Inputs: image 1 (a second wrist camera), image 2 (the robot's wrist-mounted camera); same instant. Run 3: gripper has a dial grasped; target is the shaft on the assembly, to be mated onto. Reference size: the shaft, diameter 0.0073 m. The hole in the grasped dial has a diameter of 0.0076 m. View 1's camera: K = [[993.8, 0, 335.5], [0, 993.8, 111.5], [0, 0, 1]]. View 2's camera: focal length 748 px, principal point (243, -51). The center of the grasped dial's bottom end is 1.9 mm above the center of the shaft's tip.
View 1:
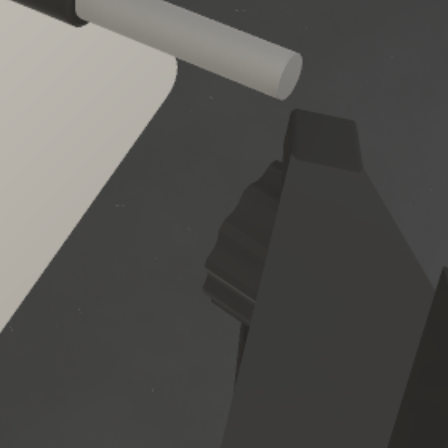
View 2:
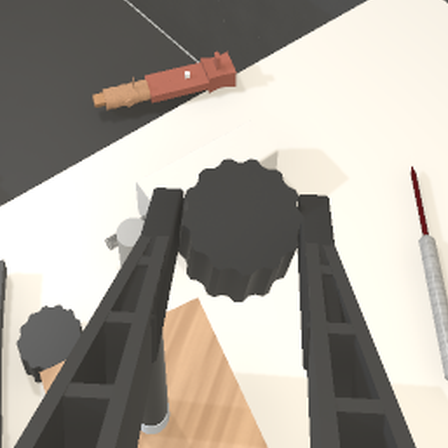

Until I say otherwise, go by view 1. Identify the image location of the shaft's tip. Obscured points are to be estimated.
(290, 76)
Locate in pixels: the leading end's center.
(257, 227)
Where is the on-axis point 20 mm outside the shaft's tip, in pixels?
(415, 126)
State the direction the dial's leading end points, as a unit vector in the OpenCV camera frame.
[-0.82, -0.46, 0.34]
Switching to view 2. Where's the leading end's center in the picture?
(235, 242)
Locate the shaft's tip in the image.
(132, 231)
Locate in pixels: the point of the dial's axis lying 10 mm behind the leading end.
(240, 222)
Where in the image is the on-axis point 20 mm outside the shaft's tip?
(126, 181)
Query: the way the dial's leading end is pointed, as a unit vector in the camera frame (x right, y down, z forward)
[-0.12, 0.70, 0.70]
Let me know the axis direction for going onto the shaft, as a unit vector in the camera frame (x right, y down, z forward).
[-0.03, 0.78, 0.63]
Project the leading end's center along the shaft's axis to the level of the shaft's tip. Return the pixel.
(235, 246)
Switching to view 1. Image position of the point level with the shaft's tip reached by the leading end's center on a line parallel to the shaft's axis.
(247, 222)
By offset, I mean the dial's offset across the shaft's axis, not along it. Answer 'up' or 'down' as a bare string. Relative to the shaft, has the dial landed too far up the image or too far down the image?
down
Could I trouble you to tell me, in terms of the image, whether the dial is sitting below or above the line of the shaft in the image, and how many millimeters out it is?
Below, 22 mm
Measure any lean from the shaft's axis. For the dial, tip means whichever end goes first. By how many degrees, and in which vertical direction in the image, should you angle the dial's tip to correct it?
7° down
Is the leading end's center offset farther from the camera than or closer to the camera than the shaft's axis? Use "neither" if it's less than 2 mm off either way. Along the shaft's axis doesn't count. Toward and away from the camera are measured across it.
Farther
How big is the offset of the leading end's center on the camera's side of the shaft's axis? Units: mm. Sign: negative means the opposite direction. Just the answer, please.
-8
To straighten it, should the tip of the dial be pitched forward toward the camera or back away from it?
The tip should be pitched forward toward the camera.
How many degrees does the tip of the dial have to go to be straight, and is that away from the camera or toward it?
3°, toward the camera
